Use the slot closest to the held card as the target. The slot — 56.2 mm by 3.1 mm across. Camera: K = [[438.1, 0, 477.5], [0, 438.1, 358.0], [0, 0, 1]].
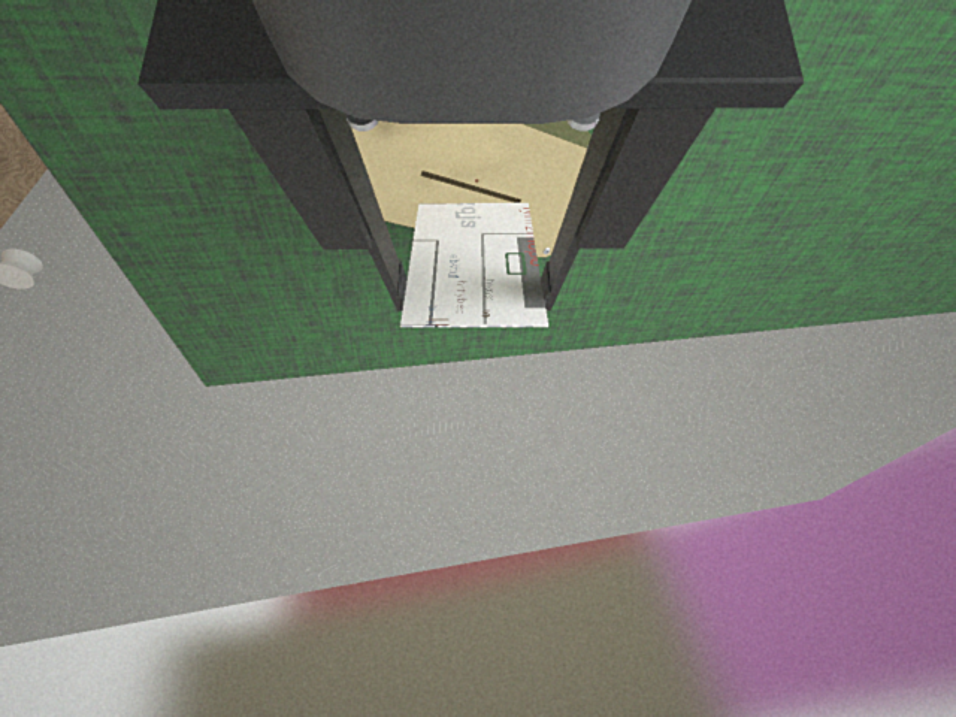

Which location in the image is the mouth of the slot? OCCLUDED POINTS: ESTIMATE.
[473, 188]
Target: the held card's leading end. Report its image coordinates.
[473, 204]
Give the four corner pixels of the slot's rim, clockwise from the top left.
[422, 170], [522, 199], [519, 204], [420, 175]
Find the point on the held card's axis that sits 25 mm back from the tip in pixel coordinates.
[473, 232]
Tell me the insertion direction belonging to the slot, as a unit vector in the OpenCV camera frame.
[-0.18, -0.78, 0.60]
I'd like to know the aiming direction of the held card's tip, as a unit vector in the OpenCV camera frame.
[-0.01, -0.75, 0.66]
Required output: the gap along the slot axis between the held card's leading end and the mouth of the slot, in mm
14.0
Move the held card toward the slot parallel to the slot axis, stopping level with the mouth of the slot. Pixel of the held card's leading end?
[468, 188]
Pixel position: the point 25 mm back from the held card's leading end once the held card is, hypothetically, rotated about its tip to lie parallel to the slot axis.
[483, 234]
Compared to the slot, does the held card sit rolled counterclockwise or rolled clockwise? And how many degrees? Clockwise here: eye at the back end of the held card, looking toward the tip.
23° counterclockwise
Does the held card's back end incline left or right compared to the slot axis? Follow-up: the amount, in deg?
9° left
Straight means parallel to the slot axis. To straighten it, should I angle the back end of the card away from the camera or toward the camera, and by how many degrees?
Away from the camera, 6 degrees
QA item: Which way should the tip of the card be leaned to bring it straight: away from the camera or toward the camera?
The tip should be leaned 6° toward the camera.
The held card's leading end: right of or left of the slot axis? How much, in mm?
2.3 mm left
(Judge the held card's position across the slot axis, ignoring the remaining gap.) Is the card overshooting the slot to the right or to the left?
left
